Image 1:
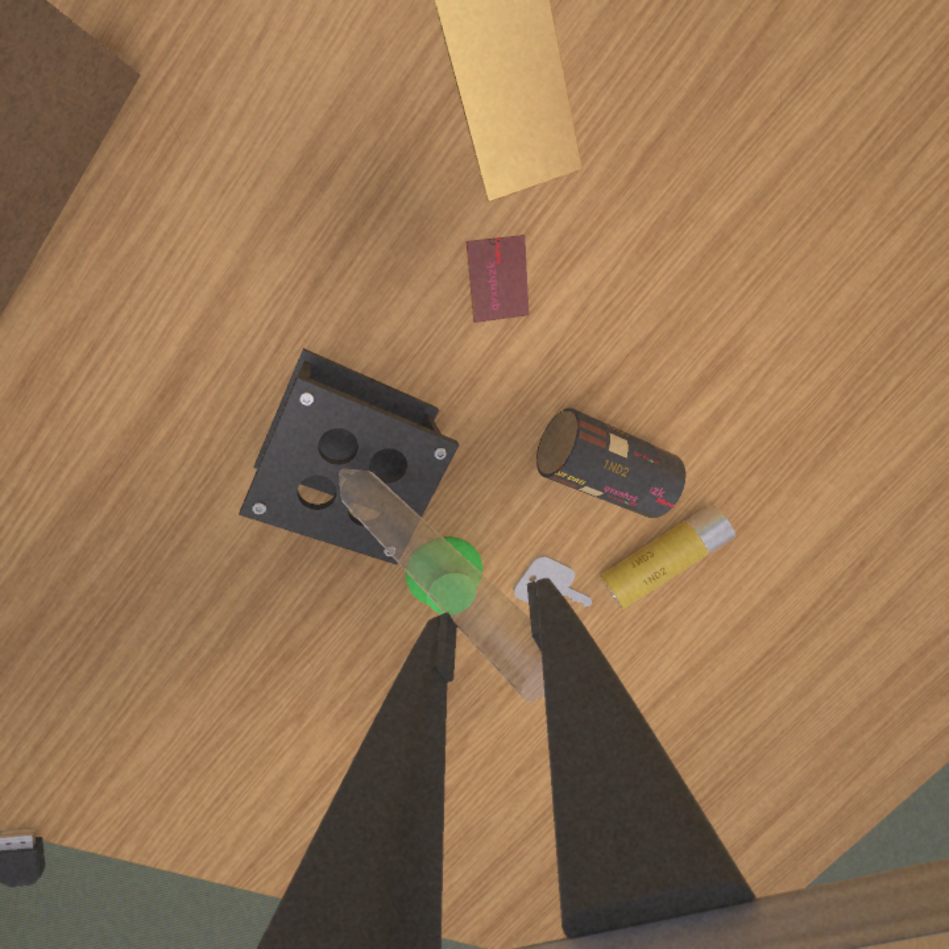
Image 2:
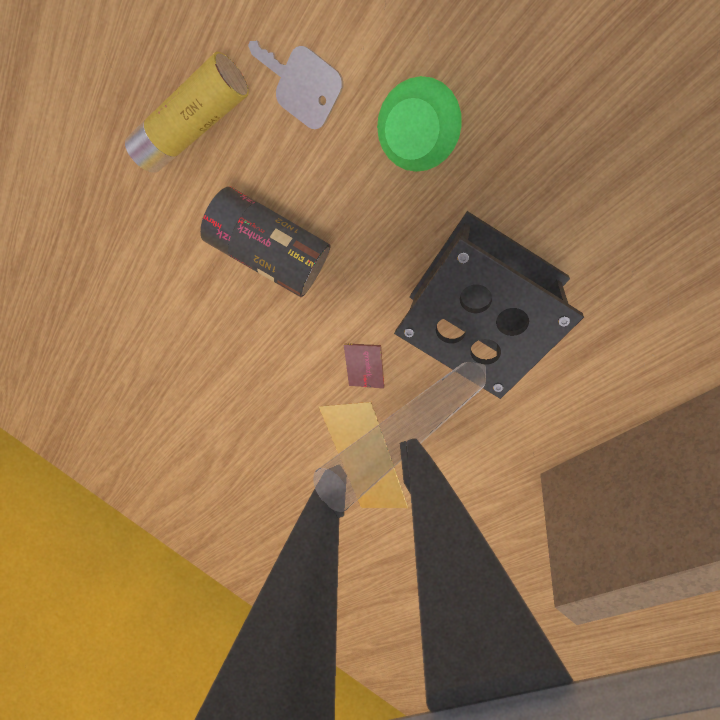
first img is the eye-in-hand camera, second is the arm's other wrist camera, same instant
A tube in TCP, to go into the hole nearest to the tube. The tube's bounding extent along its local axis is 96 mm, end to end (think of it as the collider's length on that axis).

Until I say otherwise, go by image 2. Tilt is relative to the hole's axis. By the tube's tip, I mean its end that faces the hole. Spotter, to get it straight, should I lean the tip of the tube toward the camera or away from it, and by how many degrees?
Toward the camera, 10°
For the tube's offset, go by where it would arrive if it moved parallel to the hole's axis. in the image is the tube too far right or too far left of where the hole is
too far left
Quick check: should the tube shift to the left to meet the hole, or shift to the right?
It should shift to the right.
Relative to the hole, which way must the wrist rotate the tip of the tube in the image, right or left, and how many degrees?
Left, 22 degrees
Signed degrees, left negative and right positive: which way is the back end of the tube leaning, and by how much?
-22°
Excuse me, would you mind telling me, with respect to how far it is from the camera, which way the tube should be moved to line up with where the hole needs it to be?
Farther from the camera
